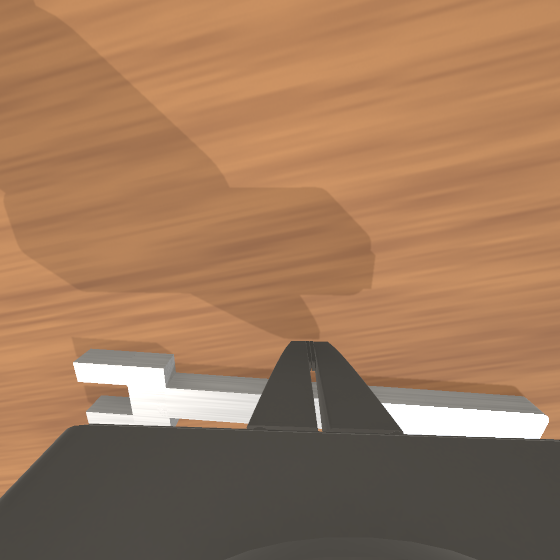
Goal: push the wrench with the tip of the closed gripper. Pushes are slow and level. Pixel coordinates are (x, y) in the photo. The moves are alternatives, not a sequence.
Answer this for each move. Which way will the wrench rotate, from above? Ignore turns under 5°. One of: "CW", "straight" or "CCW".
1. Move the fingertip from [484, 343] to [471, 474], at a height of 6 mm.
CW
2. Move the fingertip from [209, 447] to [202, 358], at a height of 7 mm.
CW
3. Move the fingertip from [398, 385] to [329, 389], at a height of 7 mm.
straight
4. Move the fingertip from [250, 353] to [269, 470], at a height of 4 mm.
CCW
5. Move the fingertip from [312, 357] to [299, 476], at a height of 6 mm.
CW
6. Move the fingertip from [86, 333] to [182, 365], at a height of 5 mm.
straight
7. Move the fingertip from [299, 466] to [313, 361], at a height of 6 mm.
CCW
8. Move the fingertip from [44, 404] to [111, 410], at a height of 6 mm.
straight
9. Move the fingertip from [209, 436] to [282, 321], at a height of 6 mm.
CW
